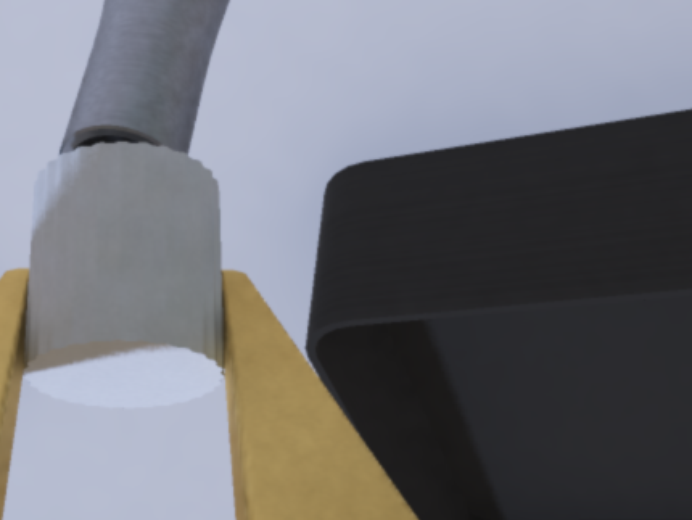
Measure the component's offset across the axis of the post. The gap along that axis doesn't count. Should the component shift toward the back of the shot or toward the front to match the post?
Toward the back
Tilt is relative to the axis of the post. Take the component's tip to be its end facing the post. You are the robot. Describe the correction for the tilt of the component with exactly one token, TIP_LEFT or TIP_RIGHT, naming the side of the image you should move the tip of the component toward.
TIP_RIGHT
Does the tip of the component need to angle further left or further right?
Further right
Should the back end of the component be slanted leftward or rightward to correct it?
It should be slanted leftward.
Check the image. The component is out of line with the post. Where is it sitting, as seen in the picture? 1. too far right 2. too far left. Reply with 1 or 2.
1
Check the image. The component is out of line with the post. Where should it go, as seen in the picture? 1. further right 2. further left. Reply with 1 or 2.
2
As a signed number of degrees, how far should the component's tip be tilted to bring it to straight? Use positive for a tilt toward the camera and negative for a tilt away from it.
-8°
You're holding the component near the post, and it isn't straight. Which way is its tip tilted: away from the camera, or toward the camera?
toward
